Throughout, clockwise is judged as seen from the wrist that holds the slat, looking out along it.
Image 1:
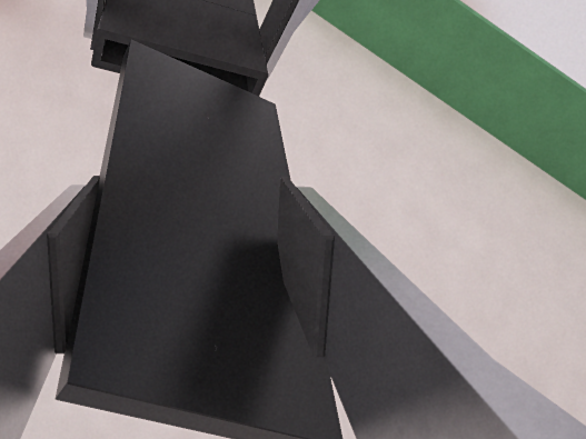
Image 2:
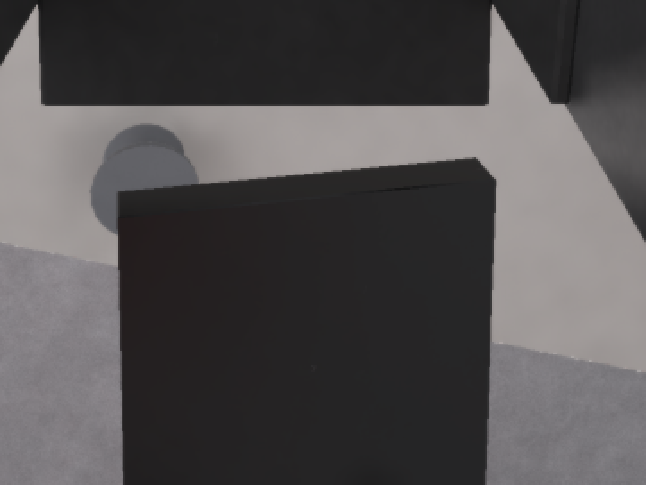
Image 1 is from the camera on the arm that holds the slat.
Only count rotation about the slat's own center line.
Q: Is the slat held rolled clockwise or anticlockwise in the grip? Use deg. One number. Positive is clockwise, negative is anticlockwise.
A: 26
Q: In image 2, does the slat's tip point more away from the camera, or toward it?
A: Toward
